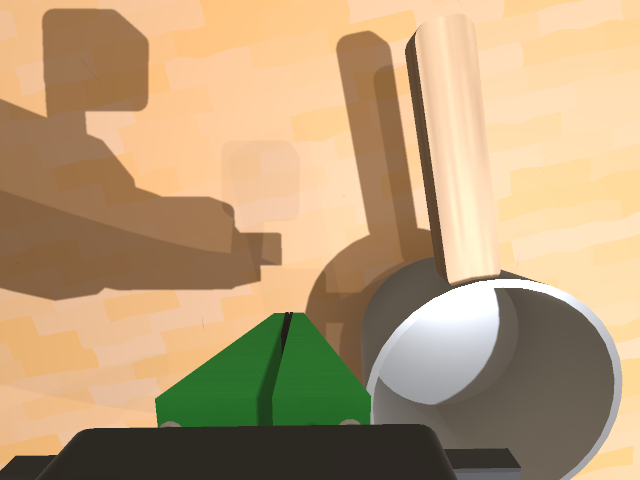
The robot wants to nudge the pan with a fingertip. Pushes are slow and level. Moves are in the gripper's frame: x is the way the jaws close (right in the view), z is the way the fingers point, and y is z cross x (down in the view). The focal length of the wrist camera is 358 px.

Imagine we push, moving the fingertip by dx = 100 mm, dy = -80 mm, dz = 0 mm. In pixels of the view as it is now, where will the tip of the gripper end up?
(546, 130)

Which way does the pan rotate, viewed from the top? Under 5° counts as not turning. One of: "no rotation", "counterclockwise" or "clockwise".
clockwise

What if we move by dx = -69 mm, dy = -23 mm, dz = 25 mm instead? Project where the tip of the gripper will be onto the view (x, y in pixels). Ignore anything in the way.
(147, 260)

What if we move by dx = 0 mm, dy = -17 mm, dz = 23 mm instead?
(291, 272)
